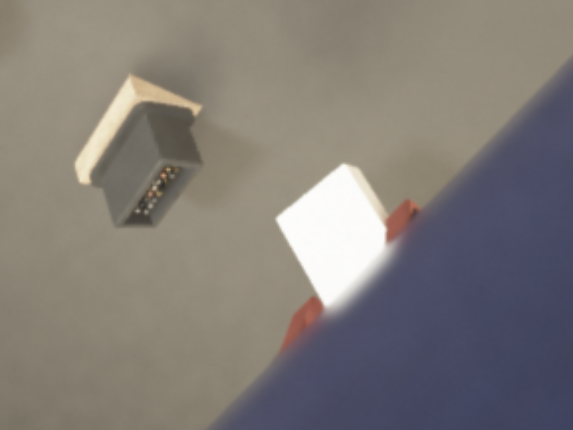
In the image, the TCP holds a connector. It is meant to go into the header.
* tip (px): [317, 192]
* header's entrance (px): [158, 196]
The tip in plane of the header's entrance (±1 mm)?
no
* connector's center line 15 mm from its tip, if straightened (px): [345, 250]
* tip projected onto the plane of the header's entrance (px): [292, 143]
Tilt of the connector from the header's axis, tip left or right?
left
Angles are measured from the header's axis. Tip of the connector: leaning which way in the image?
Left
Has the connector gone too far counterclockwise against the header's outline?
No
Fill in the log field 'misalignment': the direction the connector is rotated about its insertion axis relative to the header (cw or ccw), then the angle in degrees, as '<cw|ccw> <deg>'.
cw 16
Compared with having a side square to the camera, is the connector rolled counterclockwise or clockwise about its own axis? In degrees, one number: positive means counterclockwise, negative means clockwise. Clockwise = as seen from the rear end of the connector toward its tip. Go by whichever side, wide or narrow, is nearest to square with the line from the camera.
21
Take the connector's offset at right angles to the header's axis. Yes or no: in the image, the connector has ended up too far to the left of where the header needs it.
No
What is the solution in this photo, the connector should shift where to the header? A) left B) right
A
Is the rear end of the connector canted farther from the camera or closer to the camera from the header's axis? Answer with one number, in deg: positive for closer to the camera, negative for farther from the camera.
-7
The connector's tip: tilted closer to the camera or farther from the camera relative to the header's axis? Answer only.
closer
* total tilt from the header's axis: 9 degrees
